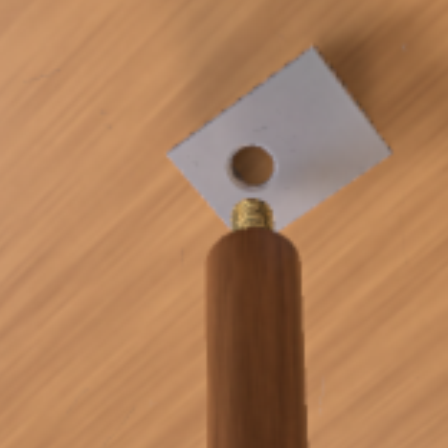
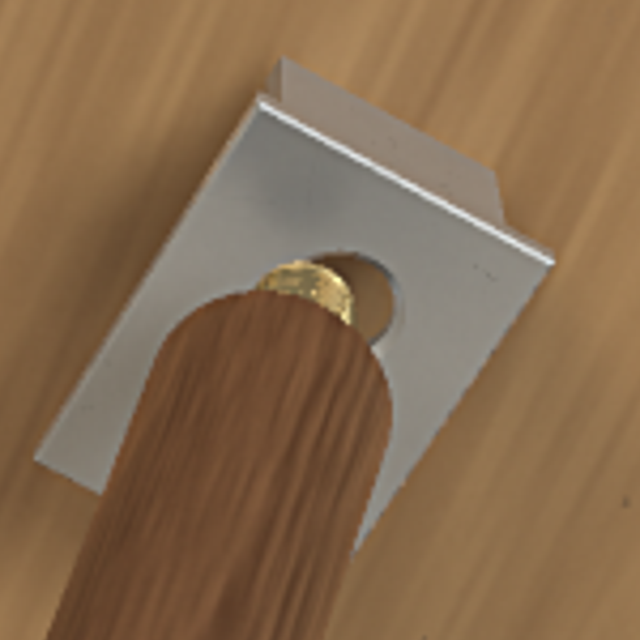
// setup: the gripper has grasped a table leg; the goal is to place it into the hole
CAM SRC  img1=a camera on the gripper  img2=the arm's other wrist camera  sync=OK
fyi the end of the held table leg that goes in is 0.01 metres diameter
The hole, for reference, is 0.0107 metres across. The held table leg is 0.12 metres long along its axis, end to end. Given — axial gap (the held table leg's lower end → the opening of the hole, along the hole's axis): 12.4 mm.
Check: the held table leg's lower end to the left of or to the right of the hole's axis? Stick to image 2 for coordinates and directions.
left

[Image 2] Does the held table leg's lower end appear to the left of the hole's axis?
yes

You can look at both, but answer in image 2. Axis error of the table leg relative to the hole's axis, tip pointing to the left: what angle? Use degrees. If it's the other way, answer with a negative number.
-8

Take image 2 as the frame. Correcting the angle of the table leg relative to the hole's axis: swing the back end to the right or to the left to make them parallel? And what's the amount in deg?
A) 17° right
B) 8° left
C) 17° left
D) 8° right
D

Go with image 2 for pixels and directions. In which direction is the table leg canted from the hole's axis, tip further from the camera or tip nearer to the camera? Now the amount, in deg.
further, 6°

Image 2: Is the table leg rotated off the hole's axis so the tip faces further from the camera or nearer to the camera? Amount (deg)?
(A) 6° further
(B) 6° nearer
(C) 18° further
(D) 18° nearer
A

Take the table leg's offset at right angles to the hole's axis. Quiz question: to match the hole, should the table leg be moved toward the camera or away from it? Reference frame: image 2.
Away from it

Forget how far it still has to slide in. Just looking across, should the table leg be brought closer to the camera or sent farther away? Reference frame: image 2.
farther away
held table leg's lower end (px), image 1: [252, 215]
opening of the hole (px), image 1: [252, 167]
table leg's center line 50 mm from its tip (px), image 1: [255, 359]
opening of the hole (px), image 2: [339, 310]
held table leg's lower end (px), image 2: [303, 311]
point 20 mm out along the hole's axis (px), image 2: [343, 418]
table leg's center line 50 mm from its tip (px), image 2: [206, 579]
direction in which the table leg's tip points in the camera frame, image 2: [0.17, -0.20, 0.96]
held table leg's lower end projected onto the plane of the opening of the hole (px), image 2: [302, 250]
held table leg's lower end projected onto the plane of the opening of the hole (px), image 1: [256, 195]

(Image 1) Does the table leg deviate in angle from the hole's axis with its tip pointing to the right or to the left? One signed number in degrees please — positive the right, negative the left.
-7
